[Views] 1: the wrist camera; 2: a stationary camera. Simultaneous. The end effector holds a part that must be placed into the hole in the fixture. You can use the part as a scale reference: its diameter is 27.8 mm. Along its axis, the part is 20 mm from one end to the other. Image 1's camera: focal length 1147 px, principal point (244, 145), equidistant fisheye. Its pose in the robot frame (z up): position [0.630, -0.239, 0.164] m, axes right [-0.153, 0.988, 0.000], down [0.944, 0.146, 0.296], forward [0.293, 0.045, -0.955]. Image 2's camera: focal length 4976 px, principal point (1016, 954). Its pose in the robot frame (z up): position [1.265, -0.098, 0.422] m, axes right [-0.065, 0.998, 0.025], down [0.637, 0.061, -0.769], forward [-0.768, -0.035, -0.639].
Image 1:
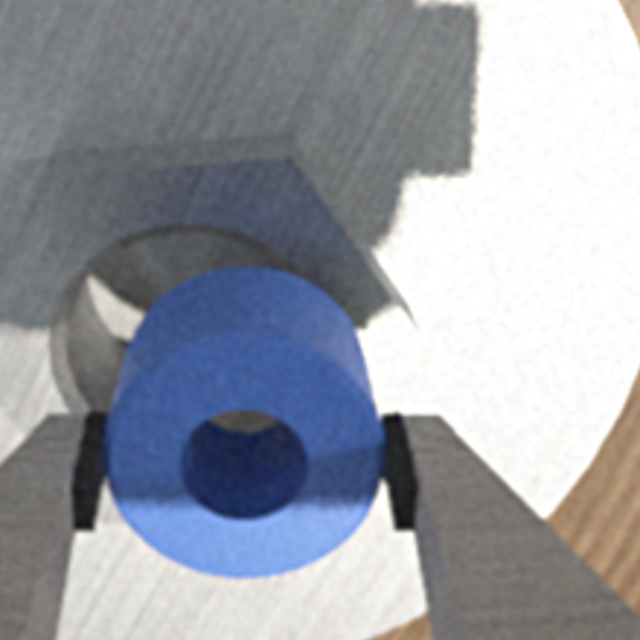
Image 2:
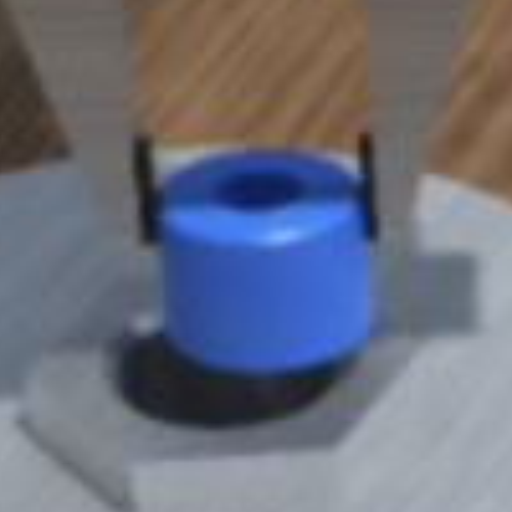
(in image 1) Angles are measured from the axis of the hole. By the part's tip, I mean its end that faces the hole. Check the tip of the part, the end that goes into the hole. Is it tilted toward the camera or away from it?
Away from it
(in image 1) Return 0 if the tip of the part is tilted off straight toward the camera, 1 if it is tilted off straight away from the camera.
1
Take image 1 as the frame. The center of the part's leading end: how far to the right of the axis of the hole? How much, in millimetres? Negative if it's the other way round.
+6.5
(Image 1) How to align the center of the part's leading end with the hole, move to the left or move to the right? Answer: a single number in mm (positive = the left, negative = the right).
+6.5
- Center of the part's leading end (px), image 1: (245, 382)
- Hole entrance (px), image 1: (190, 356)
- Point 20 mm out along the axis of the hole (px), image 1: (181, 447)
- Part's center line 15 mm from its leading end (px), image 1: (244, 444)
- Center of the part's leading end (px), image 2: (269, 322)
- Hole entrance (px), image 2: (224, 361)
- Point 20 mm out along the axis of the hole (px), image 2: (213, 236)
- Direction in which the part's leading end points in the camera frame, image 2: [-0.01, 0.82, 0.58]
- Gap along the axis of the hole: 6.2 mm
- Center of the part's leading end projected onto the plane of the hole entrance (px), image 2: (272, 360)
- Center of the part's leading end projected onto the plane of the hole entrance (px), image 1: (245, 357)
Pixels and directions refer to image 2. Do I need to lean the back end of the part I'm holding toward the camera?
Yes.
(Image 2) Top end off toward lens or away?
away
